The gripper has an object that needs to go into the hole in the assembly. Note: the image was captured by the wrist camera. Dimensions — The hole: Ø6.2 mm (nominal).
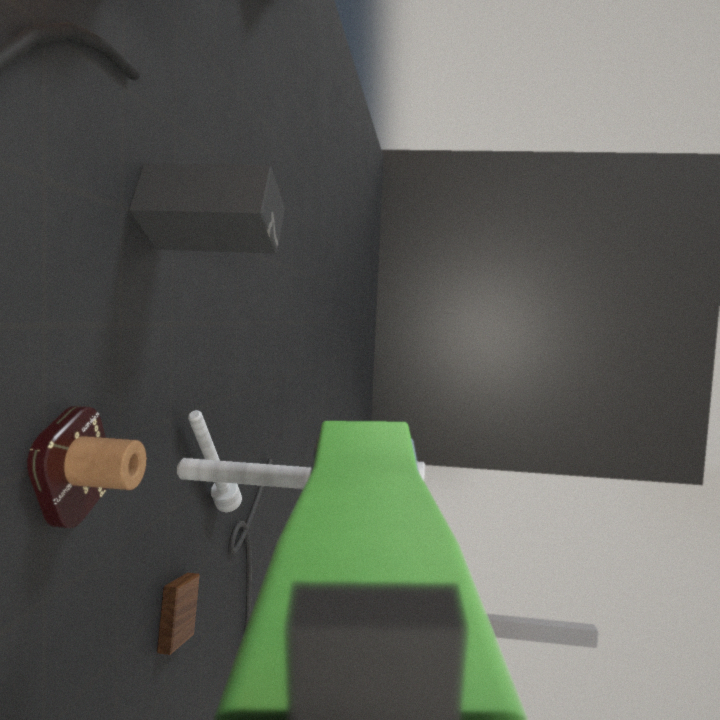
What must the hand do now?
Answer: It's lined up and straight, so slide it straight in.
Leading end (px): (179, 468)
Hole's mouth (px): (134, 465)
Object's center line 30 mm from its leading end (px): (282, 476)
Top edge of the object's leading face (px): (180, 461)
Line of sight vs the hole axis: 62.9 deg
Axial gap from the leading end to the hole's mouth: 1.35 cm
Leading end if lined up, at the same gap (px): (179, 468)
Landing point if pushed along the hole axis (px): (135, 464)
